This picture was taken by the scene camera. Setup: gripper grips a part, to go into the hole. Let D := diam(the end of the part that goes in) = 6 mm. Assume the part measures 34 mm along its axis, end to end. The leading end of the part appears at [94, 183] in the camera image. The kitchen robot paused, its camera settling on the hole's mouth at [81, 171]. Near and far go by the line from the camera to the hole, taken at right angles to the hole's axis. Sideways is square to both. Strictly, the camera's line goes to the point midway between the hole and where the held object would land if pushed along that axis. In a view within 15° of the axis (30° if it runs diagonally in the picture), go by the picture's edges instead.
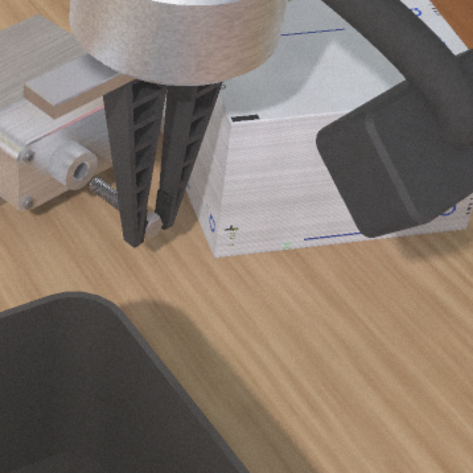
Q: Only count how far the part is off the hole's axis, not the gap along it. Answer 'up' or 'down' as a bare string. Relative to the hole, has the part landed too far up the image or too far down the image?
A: down
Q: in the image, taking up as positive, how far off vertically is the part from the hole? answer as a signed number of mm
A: -0.8 mm
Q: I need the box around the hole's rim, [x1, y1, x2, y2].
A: [74, 163, 88, 179]
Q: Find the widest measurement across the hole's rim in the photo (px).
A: 19
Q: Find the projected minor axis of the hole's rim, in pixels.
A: 11
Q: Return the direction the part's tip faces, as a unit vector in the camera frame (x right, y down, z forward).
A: [-0.63, -0.53, 0.57]
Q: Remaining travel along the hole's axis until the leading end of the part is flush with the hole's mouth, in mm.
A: 7.8 mm
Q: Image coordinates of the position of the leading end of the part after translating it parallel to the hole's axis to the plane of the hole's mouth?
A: [81, 173]
